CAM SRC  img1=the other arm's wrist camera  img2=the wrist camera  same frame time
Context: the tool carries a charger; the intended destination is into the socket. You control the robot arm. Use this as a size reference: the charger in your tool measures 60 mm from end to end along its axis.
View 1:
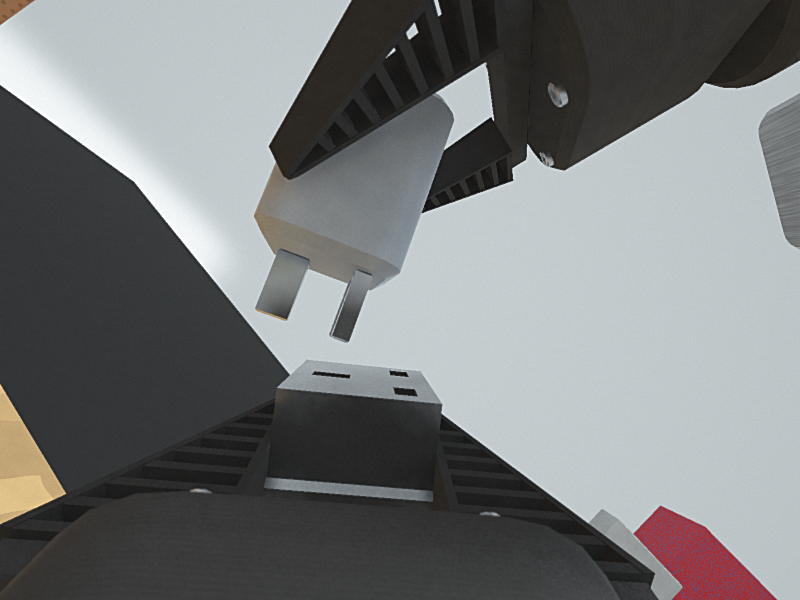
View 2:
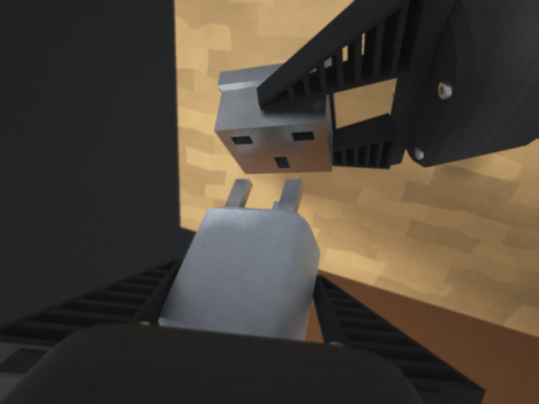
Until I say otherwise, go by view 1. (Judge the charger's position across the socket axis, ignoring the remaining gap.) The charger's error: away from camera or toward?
Away from the camera.
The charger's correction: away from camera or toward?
Toward the camera.
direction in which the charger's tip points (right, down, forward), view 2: [0.26, -0.81, 0.52]
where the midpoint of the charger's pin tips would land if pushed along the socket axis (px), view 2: (278, 173)
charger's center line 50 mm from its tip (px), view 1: (369, 147)
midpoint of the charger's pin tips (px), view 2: (276, 195)
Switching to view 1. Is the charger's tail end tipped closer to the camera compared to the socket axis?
no
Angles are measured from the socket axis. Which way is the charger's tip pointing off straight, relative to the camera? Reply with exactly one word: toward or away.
toward
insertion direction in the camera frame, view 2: [0.10, -0.93, 0.36]
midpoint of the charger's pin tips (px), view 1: (300, 326)
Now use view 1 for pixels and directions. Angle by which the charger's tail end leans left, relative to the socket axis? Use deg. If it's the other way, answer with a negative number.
-14
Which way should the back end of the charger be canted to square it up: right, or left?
It should be canted left.
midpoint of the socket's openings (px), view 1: (362, 377)
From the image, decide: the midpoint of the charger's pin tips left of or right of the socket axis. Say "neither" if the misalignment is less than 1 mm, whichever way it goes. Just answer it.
left
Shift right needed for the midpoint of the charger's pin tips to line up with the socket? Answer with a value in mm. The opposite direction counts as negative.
16.3
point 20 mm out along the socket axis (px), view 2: (272, 201)
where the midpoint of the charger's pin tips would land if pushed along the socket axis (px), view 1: (295, 368)
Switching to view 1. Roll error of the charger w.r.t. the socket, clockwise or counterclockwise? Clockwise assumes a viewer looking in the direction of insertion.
counterclockwise
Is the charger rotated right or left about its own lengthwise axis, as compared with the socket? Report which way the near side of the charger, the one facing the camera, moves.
right
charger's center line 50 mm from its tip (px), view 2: (237, 316)
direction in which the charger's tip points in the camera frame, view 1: [-0.33, 0.93, -0.13]
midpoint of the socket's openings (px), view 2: (277, 152)
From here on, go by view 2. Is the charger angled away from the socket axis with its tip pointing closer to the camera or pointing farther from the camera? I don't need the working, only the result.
farther
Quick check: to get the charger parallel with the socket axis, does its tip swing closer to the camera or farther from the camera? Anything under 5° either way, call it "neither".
closer
